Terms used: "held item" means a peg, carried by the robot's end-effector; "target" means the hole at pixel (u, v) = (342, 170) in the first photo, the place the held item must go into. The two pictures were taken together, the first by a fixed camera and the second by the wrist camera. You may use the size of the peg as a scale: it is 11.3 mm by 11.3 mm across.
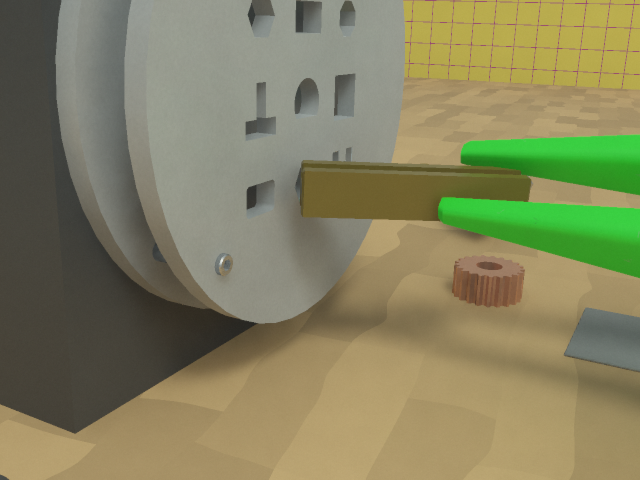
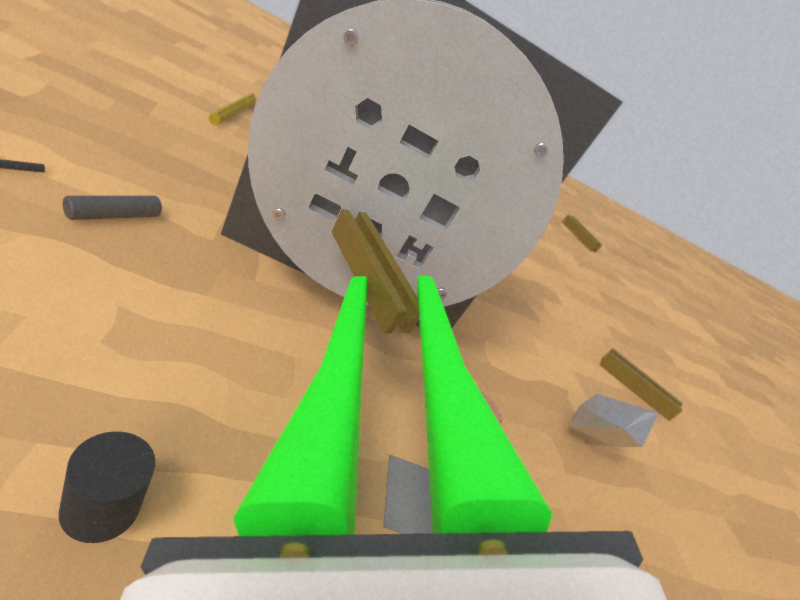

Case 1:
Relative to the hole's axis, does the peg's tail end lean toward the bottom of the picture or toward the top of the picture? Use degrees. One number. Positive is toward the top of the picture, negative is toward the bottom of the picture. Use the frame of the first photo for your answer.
6.2

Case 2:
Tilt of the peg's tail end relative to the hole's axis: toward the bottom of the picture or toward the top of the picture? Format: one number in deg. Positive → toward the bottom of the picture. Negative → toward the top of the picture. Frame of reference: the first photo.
-6.2

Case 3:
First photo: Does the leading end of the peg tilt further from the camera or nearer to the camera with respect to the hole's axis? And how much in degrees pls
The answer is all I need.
Nearer, 31.8 degrees

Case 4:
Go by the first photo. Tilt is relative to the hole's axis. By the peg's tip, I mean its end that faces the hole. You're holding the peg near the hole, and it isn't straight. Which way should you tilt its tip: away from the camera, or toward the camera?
away

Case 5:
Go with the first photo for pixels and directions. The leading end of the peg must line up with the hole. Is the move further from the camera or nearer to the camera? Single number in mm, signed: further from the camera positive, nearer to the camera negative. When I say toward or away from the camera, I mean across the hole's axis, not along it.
30

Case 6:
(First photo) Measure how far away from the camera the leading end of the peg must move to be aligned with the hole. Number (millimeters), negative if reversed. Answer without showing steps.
30

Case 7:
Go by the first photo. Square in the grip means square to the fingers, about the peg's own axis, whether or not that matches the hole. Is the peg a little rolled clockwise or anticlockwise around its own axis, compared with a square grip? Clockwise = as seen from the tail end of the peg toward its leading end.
Clockwise
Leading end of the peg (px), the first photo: [301, 187]
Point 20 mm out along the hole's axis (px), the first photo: [407, 179]
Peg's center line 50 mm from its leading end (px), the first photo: [502, 194]
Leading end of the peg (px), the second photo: [348, 221]
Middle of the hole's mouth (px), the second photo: [414, 252]
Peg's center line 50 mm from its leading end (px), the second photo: [398, 311]
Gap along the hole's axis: 5 mm
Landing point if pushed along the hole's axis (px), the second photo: [350, 216]
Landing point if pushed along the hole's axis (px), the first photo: [284, 185]

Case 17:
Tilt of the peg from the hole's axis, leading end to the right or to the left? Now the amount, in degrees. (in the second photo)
Left, 30.7 degrees
